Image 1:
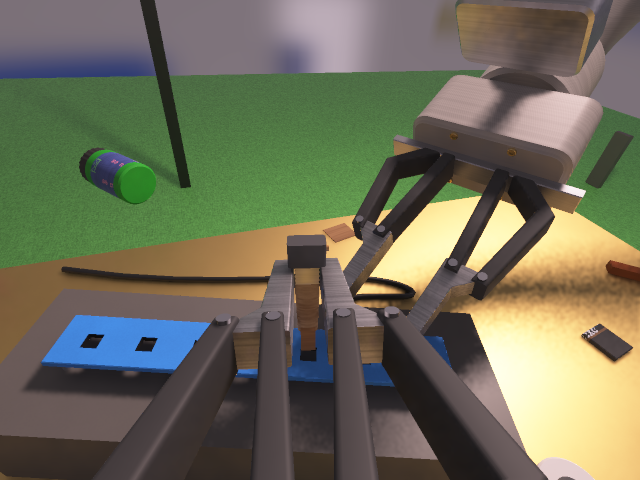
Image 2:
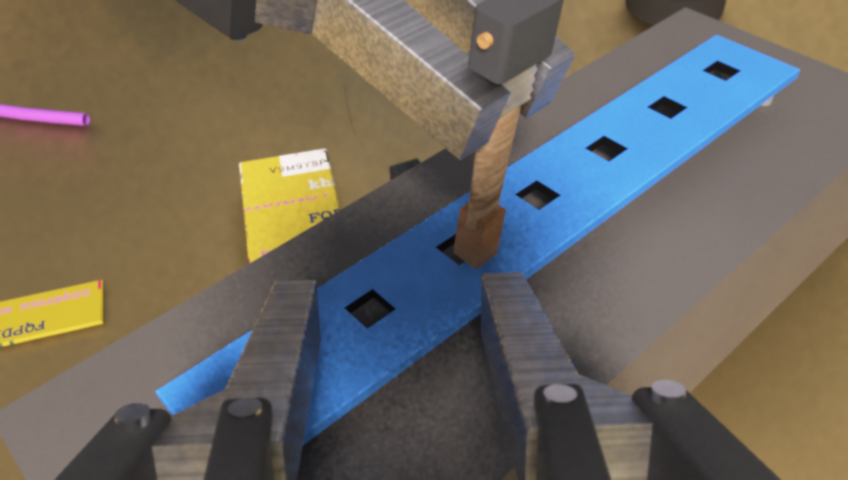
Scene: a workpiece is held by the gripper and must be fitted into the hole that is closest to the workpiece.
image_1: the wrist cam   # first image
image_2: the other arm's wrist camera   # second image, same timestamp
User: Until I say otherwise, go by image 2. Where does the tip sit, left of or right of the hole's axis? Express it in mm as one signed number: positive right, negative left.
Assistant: 3.6
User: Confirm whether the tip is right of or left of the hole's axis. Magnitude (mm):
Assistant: right, 3.6 mm
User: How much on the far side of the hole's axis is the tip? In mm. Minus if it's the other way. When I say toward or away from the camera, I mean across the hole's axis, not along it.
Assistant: -3.0
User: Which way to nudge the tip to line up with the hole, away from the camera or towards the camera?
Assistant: away
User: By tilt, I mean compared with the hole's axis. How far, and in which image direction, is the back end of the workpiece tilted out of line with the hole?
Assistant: 6.1° to the right
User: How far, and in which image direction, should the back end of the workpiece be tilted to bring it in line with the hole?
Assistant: 6.1° to the left
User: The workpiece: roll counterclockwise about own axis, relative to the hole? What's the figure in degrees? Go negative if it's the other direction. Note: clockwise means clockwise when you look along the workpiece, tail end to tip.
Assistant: 4.6
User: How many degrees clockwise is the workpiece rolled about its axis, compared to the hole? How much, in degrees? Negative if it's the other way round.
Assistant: -4.6
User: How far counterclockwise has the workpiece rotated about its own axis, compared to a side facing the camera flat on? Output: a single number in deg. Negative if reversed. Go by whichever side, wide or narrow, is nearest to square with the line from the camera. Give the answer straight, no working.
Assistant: -33.4
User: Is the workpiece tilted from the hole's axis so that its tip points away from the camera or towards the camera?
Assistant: away
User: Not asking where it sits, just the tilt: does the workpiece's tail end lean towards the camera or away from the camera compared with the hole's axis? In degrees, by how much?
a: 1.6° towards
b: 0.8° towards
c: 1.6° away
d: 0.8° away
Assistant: a
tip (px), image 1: [308, 345]
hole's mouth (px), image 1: [308, 353]
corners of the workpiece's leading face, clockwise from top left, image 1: [301, 339], [314, 339], [315, 350], [301, 350]
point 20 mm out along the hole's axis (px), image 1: [310, 329]
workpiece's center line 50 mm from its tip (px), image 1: [306, 267]
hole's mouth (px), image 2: [459, 247]
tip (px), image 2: [474, 254]
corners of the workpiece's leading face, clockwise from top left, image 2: [453, 253], [473, 238], [496, 254], [476, 270]
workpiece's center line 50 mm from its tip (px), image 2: [508, 70]
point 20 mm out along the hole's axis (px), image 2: [460, 182]
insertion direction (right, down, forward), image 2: [0.03, 0.71, 0.70]
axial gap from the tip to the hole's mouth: 0.9 mm
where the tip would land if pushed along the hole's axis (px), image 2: [474, 256]
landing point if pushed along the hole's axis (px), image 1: [308, 346]
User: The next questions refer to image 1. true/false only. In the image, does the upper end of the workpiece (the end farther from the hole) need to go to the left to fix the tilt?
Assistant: false
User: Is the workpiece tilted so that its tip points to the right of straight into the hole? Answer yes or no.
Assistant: yes
